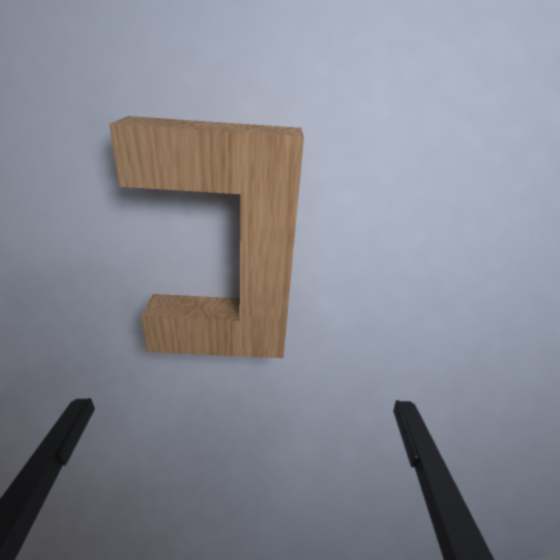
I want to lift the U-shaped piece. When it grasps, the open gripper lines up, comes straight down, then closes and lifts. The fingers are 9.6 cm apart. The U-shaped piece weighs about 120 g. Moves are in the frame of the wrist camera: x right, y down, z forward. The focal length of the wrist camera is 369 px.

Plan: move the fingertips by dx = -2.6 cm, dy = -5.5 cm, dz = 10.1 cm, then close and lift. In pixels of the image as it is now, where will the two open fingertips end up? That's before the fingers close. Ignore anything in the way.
(136, 254) and (298, 255)

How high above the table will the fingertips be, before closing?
1.5 cm

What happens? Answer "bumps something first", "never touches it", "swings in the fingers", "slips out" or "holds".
holds

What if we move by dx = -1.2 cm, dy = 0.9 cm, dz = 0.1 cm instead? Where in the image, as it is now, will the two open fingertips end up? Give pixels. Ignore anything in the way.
(56, 432) and (356, 434)

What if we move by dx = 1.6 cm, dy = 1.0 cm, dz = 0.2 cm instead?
(147, 432) and (443, 434)

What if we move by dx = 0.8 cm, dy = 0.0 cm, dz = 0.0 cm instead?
(117, 402) and (417, 405)

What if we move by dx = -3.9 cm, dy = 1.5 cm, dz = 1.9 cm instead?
(14, 427) and (274, 429)

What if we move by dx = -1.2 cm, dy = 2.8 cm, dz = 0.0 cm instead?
(55, 491) and (356, 492)

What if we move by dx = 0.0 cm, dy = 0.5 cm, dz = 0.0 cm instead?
(93, 420) and (394, 422)

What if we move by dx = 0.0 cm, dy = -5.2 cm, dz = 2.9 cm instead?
(130, 248) and (371, 251)

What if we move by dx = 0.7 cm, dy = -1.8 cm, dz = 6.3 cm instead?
(173, 323) and (369, 325)
